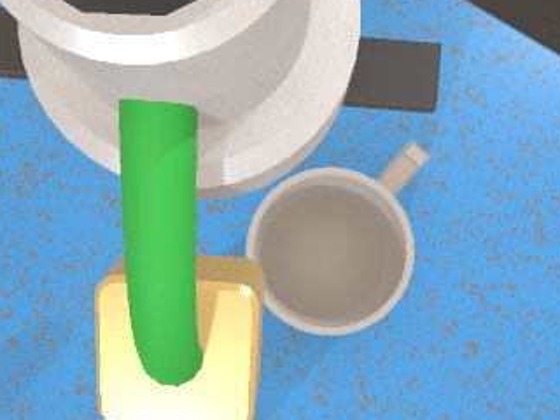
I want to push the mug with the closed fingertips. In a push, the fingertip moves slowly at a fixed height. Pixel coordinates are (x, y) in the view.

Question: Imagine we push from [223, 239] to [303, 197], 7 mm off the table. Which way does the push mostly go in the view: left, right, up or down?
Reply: right

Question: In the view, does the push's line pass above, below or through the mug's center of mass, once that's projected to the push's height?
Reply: Above it

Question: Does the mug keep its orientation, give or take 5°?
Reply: No
